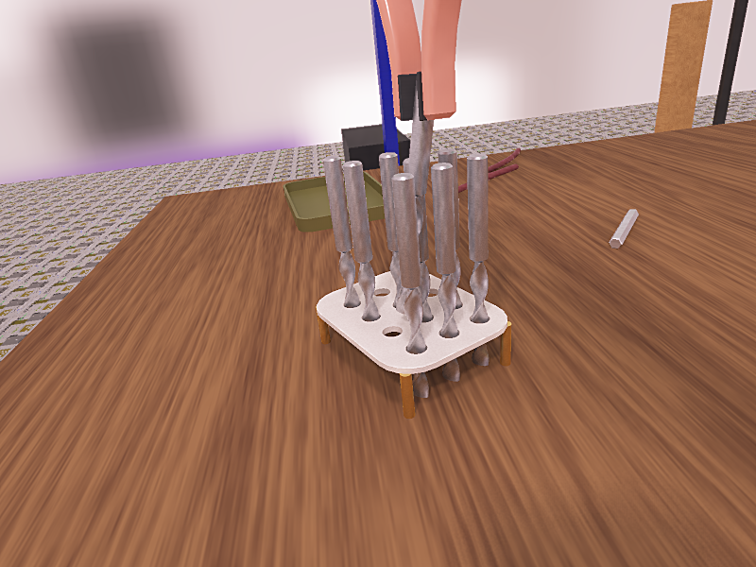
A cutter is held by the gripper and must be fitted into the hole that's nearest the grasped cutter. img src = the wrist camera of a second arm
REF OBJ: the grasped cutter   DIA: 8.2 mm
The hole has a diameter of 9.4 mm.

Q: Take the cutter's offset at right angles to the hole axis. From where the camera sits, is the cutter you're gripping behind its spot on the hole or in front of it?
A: Behind

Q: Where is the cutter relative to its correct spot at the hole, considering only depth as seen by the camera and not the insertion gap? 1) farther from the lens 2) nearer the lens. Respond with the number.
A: 1

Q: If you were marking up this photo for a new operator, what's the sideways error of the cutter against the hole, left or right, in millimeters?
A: Right, 6.2 mm

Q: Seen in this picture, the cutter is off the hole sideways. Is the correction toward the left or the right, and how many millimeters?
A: Toward the left, 6.2 mm

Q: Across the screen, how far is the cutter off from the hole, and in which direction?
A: 6.2 mm to the right

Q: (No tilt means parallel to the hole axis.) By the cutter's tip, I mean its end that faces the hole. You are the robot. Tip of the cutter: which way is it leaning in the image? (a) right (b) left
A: b

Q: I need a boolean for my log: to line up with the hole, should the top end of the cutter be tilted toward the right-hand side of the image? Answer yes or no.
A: no
